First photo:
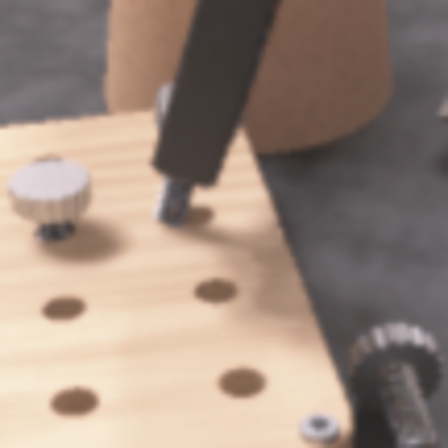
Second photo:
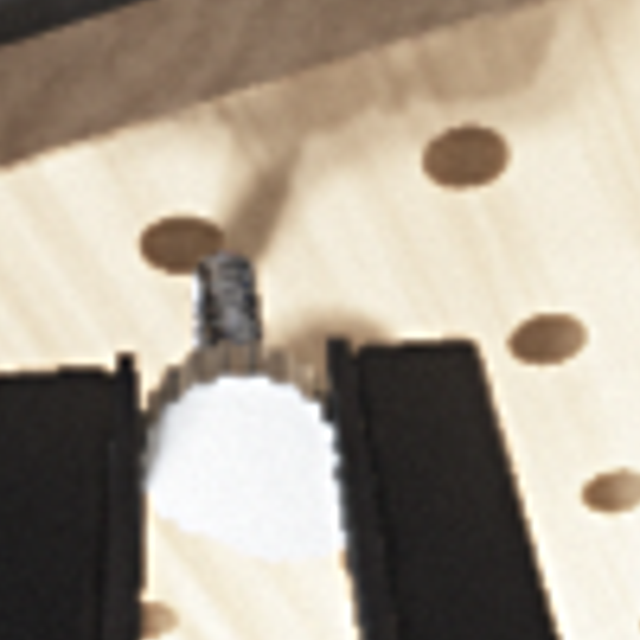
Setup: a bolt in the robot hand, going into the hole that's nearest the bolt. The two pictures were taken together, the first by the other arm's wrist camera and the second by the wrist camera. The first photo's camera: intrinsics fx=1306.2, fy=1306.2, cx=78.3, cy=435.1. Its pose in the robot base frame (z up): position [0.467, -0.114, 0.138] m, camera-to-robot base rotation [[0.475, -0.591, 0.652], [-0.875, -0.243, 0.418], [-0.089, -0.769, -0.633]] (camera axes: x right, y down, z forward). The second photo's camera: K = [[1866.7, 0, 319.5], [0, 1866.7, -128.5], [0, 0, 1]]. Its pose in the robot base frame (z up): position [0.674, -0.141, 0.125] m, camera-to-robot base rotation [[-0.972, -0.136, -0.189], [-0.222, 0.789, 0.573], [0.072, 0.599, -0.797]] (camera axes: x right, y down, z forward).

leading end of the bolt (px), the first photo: (169, 219)
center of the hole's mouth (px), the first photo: (194, 214)
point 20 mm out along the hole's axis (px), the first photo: (190, 110)
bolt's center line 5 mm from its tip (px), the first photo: (176, 195)
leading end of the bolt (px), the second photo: (224, 280)
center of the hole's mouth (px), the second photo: (182, 244)
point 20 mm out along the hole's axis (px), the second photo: (185, 447)
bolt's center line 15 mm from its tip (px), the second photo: (233, 389)
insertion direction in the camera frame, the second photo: [-0.07, -0.60, 0.80]
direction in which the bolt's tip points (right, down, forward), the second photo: [-0.09, -0.36, 0.93]
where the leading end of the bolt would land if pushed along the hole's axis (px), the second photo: (224, 272)
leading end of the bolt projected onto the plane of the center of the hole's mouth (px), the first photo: (169, 223)
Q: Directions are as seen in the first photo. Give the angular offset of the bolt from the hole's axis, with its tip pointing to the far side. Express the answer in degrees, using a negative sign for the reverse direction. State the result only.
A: +5
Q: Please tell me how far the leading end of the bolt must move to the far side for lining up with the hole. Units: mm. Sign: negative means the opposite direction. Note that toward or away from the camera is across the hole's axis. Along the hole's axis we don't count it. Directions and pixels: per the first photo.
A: +2.4
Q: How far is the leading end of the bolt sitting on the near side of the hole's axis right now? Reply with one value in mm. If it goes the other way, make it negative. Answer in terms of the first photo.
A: +2.4
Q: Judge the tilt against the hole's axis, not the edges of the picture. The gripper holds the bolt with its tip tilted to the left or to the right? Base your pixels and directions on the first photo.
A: The tip is tilted to the left.
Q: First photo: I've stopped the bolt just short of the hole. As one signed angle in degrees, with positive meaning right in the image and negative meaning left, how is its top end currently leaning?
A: 15°
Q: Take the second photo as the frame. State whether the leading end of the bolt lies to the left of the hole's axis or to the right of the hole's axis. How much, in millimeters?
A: right, 3.4 mm
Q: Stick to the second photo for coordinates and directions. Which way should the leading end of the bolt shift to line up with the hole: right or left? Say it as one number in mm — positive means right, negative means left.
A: -3.4
